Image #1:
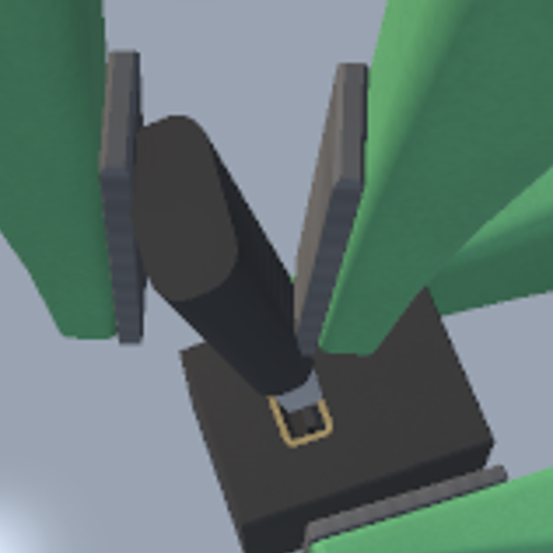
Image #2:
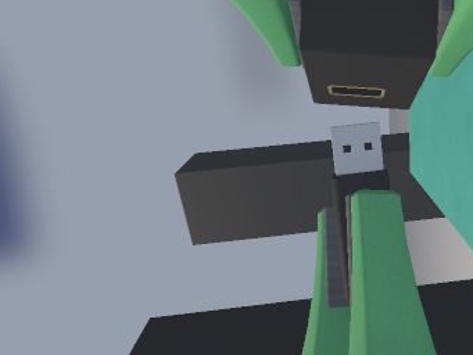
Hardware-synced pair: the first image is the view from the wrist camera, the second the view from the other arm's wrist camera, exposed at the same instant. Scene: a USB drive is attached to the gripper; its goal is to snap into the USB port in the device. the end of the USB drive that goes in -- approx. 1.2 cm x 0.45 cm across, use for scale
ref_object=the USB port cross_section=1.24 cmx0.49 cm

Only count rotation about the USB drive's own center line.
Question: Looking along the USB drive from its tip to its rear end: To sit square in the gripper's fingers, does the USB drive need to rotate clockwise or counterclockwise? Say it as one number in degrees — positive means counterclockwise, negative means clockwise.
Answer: 20

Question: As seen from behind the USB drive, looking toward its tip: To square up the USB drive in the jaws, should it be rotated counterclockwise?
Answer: No
